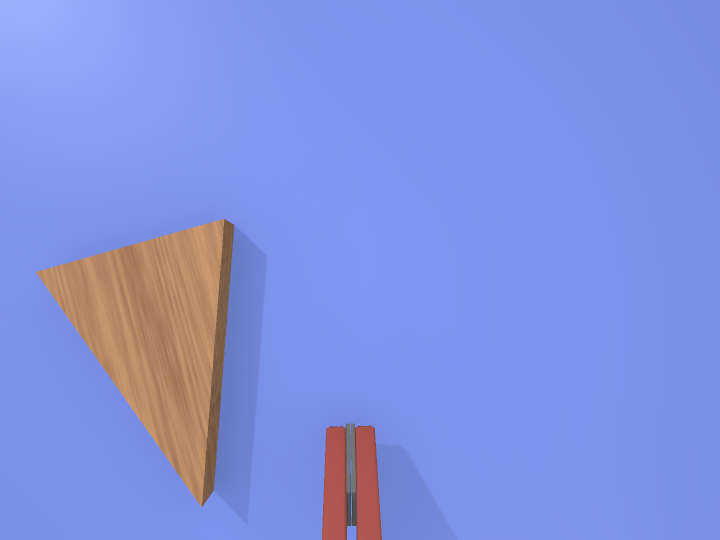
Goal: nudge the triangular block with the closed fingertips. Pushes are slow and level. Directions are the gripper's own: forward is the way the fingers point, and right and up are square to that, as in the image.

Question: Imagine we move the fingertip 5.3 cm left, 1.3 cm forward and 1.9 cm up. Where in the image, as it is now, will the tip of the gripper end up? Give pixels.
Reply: (165, 362)

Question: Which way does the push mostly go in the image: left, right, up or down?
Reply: left

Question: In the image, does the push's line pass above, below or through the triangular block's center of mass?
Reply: Below it

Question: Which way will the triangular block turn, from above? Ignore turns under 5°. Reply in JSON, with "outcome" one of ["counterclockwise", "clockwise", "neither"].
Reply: {"outcome": "clockwise"}

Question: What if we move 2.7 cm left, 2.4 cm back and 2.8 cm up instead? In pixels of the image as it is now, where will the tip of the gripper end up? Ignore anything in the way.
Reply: (226, 448)

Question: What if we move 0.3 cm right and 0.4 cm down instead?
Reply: (362, 449)

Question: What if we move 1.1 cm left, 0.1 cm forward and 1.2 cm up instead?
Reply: (311, 407)

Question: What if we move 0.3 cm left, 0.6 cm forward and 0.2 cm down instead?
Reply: (342, 429)
